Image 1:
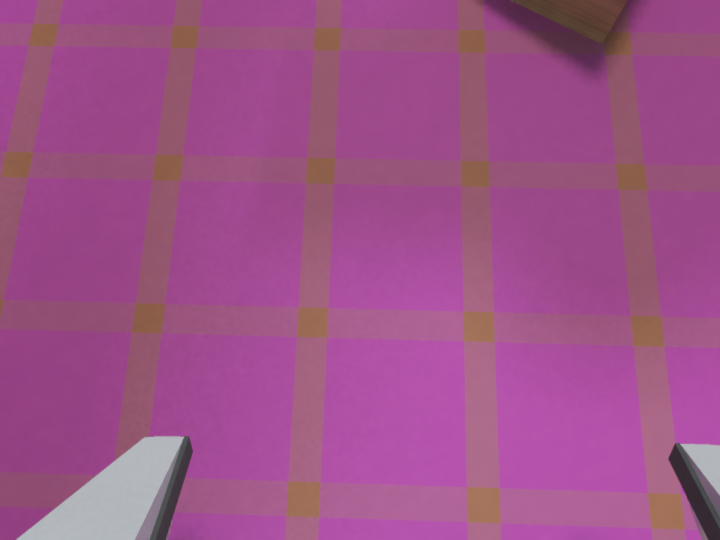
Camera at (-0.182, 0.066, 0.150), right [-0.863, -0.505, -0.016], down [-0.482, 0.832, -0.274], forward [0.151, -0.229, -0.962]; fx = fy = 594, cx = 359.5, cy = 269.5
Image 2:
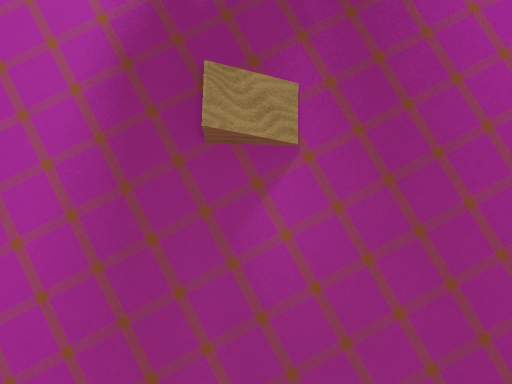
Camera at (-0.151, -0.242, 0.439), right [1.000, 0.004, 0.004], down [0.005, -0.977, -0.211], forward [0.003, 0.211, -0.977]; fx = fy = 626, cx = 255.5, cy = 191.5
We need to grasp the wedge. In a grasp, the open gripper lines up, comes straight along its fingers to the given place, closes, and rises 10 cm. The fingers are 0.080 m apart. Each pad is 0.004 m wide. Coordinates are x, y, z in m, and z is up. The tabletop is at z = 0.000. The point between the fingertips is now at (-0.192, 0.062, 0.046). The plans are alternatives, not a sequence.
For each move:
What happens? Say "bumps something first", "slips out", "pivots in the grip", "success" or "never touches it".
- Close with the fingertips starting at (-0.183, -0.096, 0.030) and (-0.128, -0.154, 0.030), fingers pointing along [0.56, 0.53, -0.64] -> bumps something first
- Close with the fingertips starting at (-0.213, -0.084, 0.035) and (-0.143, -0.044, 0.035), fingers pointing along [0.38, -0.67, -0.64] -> slips out
